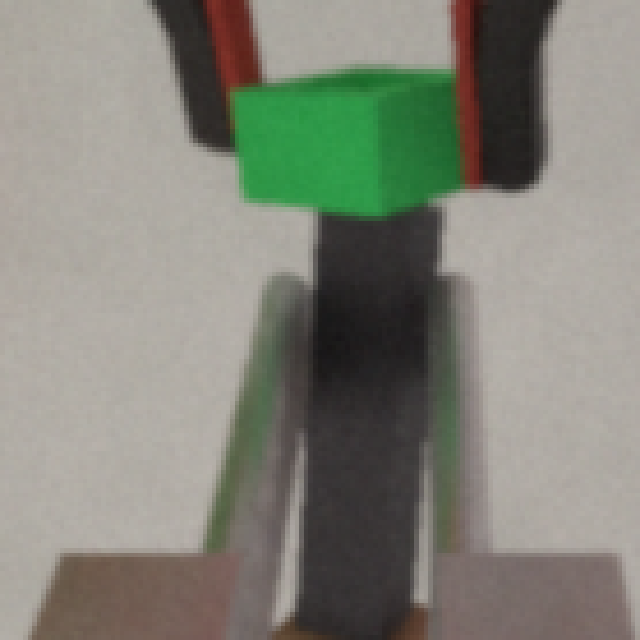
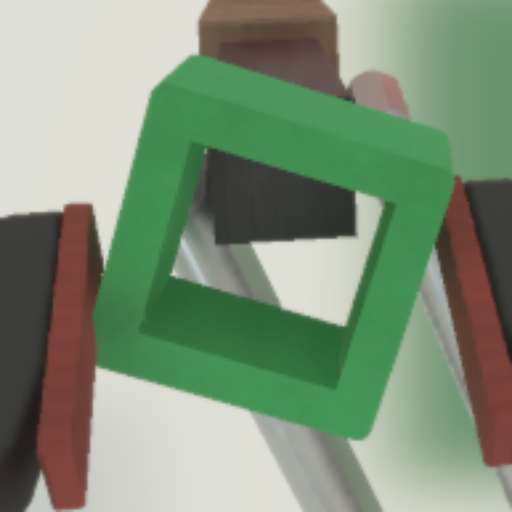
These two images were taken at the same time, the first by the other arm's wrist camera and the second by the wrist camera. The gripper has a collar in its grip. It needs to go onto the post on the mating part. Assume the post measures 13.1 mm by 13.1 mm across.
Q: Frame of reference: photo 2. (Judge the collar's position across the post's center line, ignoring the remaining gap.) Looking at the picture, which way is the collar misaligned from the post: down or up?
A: Down
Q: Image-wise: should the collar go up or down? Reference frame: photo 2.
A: Up
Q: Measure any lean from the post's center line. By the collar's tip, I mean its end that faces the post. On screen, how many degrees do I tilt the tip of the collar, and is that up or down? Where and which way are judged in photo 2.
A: 3°, down
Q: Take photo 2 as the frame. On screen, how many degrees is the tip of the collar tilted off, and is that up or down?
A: 3°, up
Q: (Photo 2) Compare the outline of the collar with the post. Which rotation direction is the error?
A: Clockwise
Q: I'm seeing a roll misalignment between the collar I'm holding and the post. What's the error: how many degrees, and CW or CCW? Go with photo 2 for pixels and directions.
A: 19° CW
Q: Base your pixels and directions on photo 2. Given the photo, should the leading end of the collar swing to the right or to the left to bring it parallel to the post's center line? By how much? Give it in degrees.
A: 7° left
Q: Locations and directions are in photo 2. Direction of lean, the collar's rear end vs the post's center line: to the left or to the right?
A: left
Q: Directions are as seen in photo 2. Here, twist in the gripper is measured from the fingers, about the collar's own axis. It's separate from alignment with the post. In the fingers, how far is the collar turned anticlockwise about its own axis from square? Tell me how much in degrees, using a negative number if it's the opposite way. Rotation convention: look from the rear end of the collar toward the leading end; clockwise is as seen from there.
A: -20
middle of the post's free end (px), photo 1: [382, 207]
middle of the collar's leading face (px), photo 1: [370, 191]
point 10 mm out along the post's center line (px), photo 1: [386, 131]
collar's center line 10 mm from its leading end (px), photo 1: [365, 113]
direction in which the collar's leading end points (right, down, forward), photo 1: [0.06, 0.96, 0.26]
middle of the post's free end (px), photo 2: [282, 171]
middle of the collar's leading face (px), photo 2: [283, 218]
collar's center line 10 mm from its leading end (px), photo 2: [271, 252]
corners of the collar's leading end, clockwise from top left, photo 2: [187, 50], [453, 133], [372, 374], [119, 301]
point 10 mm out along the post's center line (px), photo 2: [285, 194]
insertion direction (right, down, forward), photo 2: [-0.14, -0.23, 0.96]
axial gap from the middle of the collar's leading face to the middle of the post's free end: 2.7 mm
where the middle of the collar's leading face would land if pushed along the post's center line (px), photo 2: [282, 212]
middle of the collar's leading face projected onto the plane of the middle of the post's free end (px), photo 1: [369, 211]
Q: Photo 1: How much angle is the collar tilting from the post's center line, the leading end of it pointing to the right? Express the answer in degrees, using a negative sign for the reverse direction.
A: 8
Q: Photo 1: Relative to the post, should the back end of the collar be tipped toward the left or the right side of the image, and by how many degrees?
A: Toward the right side, 8 degrees
